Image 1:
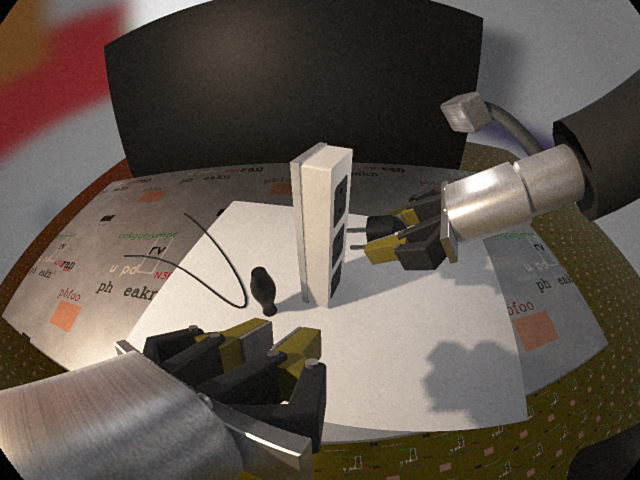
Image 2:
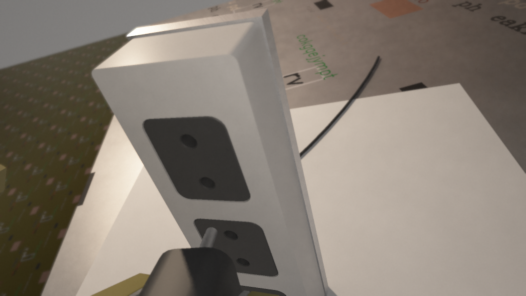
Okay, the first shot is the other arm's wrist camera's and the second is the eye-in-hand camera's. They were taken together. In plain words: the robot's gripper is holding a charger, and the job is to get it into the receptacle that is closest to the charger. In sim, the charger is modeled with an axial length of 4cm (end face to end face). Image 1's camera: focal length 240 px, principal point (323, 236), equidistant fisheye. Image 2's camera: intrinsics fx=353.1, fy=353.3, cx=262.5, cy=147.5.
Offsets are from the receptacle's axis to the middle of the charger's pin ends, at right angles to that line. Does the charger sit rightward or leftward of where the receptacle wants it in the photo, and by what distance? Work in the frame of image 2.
Leftward, 7 mm

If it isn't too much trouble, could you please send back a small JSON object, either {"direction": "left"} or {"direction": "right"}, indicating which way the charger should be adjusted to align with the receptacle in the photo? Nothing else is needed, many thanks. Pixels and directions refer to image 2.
{"direction": "right"}

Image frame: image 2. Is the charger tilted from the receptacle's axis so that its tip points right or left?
left

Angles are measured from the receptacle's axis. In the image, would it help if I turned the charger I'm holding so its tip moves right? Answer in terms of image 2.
Yes

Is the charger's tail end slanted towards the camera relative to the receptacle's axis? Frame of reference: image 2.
yes

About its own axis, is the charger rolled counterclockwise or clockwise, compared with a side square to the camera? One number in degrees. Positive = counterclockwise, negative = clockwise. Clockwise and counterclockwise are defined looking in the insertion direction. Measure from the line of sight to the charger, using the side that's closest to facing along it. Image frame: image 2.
+29

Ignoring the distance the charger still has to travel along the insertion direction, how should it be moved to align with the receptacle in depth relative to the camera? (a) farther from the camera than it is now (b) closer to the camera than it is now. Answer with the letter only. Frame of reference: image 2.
a

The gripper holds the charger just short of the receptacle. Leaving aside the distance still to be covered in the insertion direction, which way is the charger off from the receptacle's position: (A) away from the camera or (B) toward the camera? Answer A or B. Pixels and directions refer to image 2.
B
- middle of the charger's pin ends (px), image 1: (348, 239)
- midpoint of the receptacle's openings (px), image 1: (338, 246)
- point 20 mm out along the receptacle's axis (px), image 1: (358, 252)
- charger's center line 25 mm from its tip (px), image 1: (376, 238)
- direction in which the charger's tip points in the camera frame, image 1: [-0.95, 0.05, 0.31]
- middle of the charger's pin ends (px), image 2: (218, 251)
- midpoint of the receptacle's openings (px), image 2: (237, 249)
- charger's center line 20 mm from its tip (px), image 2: (203, 292)
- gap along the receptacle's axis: 10 mm
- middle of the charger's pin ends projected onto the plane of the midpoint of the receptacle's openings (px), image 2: (226, 230)
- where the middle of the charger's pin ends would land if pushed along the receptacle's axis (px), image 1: (338, 236)

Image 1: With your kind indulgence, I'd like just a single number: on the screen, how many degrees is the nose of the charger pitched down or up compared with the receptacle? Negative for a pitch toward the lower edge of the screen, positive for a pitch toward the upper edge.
-17°

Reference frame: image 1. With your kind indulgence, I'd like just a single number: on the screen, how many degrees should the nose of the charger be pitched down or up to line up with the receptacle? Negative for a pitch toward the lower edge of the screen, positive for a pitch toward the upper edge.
+17°
